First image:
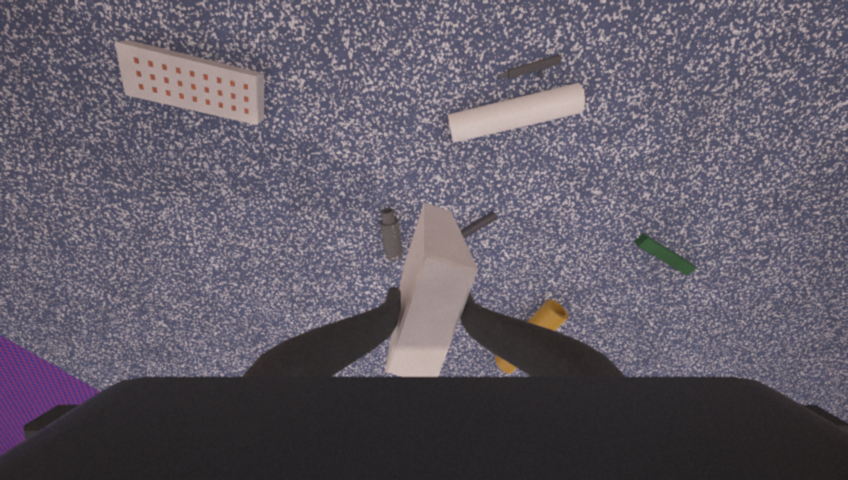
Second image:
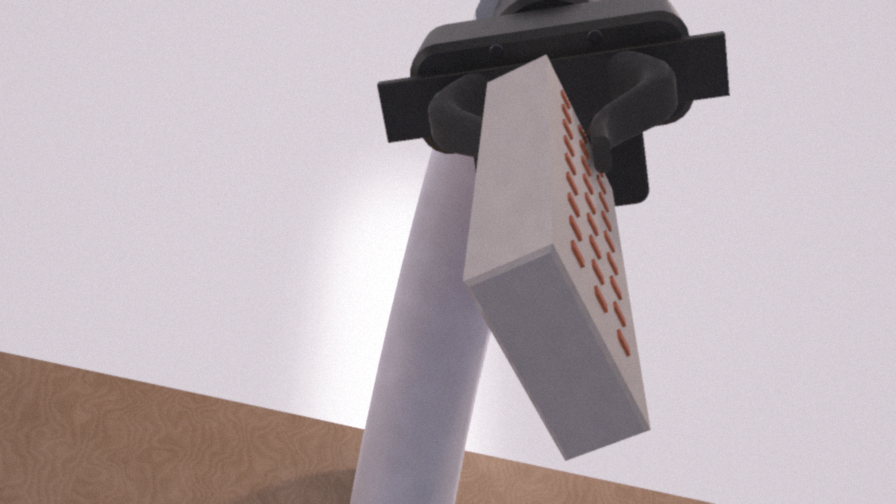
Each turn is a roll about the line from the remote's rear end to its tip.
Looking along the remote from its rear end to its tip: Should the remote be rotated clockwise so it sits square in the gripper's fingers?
no

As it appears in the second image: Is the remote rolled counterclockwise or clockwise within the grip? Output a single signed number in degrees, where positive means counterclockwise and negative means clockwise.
+17.7

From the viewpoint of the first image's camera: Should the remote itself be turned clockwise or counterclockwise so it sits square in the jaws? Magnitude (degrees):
counterclockwise, 17.7°

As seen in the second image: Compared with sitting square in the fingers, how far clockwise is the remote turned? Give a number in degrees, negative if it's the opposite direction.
-17.7
